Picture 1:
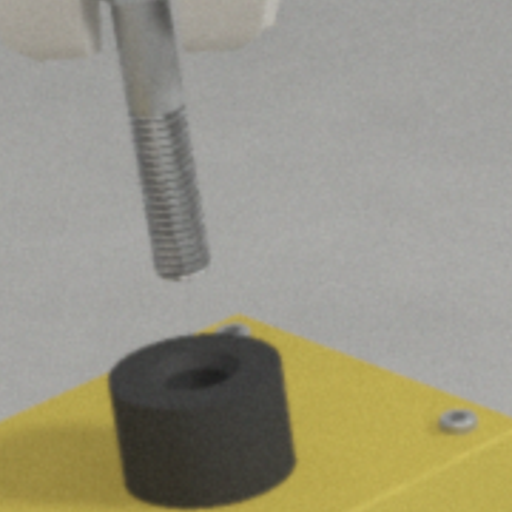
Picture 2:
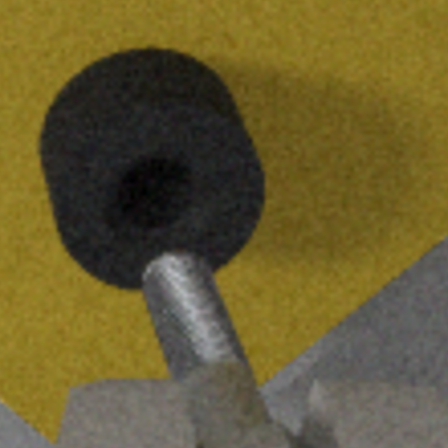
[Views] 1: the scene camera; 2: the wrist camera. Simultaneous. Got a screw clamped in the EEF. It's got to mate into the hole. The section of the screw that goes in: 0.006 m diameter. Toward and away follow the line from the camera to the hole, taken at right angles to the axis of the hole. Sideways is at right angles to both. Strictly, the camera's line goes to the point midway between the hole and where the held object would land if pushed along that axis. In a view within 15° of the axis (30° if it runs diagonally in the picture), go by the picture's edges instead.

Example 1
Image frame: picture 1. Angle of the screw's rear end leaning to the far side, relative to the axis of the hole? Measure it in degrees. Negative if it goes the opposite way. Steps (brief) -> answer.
If it were straight, the screw would be seen about 67° from end-on
It's seen about 64° from end-on
Its rear end leans 67 - 64 = 3° to the near side, so its tip points to the far side
Final answer: -3
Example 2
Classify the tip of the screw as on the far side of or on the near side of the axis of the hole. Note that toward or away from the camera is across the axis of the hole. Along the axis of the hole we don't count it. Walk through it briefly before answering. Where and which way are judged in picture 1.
Picture 1: tip at [183, 268], hole at [194, 369]
Picture 2: tip at [176, 281], hole at [159, 200]
Let g be the gap along the axis, d the offset away from picture 1's camera, and s the offset to the right in picture 1
s ≈ 0.4 mm
In picture 1 it looks 10.5 mm out along the axis: 0.91 g + 0.42 d = 10.5
In picture 2 it looks 6.7 mm out along the axis: 0.48 g + 0.86 d - 0.16 s = 6.7
Solving: g = 10.7 mm, d = 1.9 mm
Final answer: far side
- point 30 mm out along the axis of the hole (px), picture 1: [152, 101]
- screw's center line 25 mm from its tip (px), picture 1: [146, 45]
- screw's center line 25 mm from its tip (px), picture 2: [233, 436]
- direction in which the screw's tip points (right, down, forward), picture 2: [0.00, -0.51, 0.86]
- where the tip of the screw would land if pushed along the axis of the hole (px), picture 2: [156, 221]
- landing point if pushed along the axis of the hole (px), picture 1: [197, 361]
